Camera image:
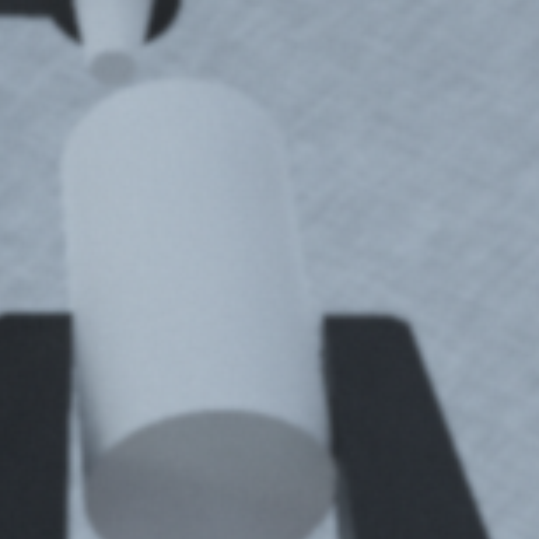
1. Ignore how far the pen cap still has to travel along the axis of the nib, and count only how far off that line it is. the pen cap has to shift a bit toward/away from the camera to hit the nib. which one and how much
toward, 1 mm
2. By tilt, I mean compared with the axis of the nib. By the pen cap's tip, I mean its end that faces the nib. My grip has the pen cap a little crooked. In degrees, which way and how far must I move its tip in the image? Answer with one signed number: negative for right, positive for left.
-4°
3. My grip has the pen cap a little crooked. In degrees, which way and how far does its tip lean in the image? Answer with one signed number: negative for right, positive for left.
4°
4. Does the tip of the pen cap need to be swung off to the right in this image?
Yes.
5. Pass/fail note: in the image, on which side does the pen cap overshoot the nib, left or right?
Right
